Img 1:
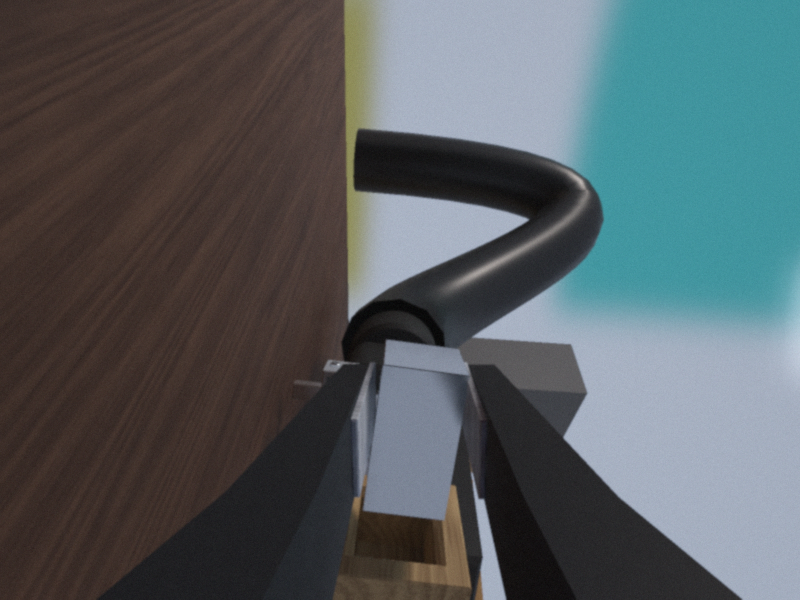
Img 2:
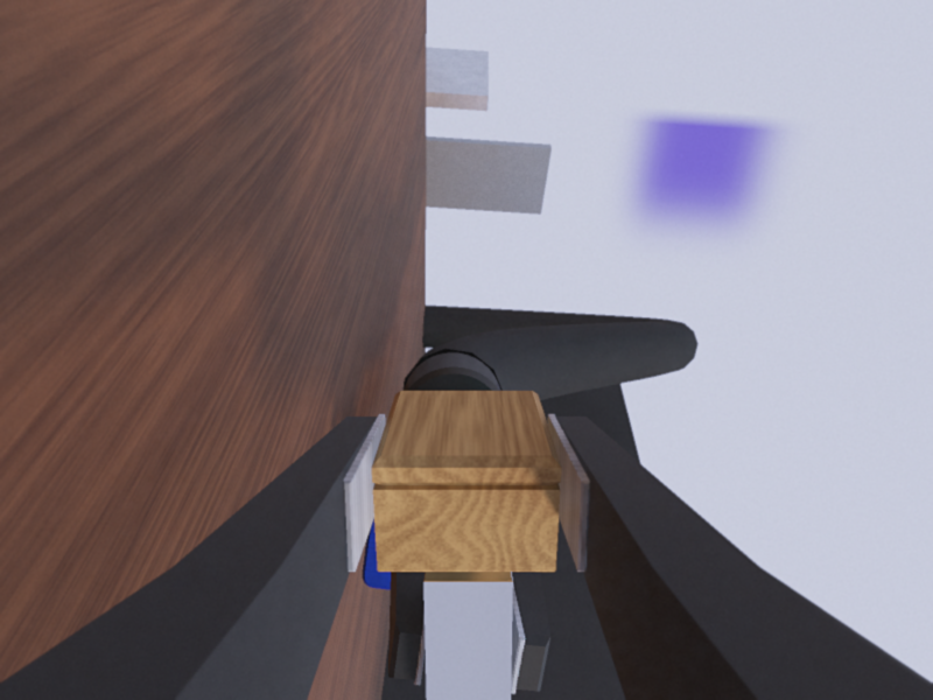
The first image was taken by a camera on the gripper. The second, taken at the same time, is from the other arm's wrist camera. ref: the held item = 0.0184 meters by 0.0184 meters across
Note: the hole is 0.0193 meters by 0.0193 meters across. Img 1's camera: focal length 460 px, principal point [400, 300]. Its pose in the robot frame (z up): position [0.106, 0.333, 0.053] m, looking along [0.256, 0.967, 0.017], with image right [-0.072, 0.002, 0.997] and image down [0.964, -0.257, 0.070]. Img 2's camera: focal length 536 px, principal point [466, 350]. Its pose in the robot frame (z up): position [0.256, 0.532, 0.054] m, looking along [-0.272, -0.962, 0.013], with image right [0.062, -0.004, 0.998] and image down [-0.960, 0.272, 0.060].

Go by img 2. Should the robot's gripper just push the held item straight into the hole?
Not yet. Swing the held item's tail end 5° away from the viewer, pivoting on its tip. Then guide it straight in.
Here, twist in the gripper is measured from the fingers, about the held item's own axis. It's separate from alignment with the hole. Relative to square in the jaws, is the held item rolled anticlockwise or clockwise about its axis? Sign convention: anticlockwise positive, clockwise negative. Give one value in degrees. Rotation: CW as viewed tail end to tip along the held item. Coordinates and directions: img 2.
2
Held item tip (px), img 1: [403, 491]
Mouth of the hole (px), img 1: [396, 521]
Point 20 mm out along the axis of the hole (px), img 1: [407, 453]
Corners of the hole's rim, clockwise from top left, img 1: [361, 490], [432, 499], [437, 558], [354, 548]
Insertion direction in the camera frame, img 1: [-0.13, 0.95, 0.29]
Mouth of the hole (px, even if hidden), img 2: [466, 519]
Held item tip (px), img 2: [468, 554]
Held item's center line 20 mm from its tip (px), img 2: [468, 632]
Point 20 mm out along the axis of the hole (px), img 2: [466, 593]
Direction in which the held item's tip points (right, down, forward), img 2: [0.00, -0.98, -0.22]
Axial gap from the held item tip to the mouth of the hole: 9.3 mm
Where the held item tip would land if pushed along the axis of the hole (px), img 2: [468, 519]
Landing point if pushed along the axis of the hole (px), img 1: [398, 521]
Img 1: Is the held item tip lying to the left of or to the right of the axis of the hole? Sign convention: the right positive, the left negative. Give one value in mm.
0.4
